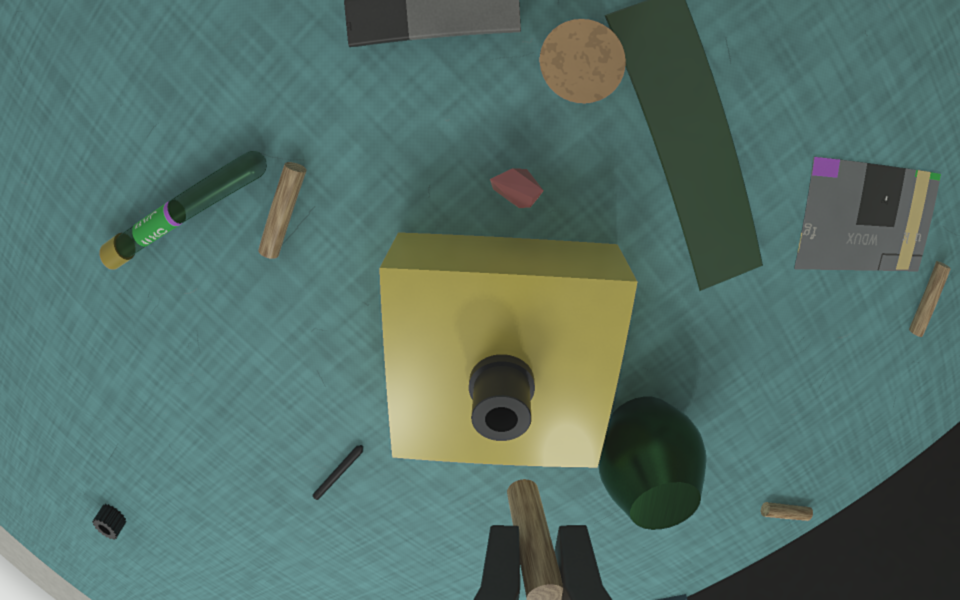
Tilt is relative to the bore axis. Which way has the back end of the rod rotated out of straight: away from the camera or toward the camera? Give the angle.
Toward the camera, 7°
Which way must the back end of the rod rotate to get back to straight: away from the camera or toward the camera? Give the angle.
Away from the camera, 7°
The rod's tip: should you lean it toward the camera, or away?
toward
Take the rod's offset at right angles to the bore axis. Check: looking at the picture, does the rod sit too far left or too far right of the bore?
Too far right
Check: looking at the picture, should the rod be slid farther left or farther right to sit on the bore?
Farther left
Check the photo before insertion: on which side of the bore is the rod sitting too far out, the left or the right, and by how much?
The right, 6.8 mm
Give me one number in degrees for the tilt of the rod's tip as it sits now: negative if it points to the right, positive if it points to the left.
+7°
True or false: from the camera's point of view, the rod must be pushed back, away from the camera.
False
